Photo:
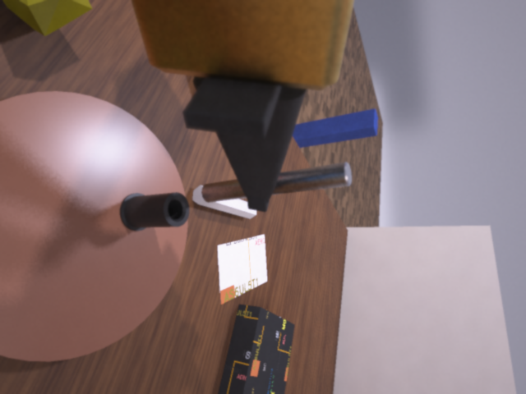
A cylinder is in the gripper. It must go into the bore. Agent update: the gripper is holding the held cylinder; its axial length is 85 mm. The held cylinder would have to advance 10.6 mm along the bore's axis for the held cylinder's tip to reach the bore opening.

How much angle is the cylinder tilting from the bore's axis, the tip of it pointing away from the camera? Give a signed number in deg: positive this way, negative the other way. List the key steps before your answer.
Tip at (207, 193)
50 mm back along its center line: (282, 183)
If it were straight, that would be at (281, 186)
The difference has a component of 1.3 px farther from the camera
At about 0.86 px/mm, that's 1.3 / 0.86 = 1.5 mm
Its tail end leans asin(1.5 / 50) = 2° that way, so its tip points closer to the camera
=> -2

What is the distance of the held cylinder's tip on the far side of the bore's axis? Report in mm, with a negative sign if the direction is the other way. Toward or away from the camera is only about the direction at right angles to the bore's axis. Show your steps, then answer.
Tip at (207, 193), bore at (177, 209)
Gap along the axis ≈ 10.6 mm
Pushed straight in, it lands at (193, 194)
Its miss has a component of 17.6 px farther from the camera
Scale that way ≈ 1.2 px/mm
Offset = 17.6 / 1.2 = 14.7 mm
=> 14.7

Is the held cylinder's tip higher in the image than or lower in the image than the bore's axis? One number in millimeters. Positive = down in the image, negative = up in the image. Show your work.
Tip at (207, 193), bore at (177, 209)
Gap along the axis ≈ 10.6 mm
Pushed straight in, it lands at (193, 194)
Its miss has a component of 13.7 px up in the image
Scale that way ≈ 1.67 px/mm
Offset = 13.7 / 1.67 = 8.2 mm
=> -8.2

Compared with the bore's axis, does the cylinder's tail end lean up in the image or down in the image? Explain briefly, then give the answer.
Tip at (207, 193)
50 mm back along its center line: (282, 183)
If it were straight, that would be at (281, 186)
The difference has a component of 3.5 px up in the image
At about 1.92 px/mm, that's 3.5 / 1.92 = 1.8 mm
Its tail end leans asin(1.8 / 50) = 2° that way, so its tip points down in the image
=> Up
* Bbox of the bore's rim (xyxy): [169, 199, 184, 219]
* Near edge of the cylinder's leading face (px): (201, 193)
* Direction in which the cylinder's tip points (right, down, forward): [-0.87, 0.10, 0.47]
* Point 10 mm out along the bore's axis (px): (190, 208)
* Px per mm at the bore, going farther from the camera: 1.3
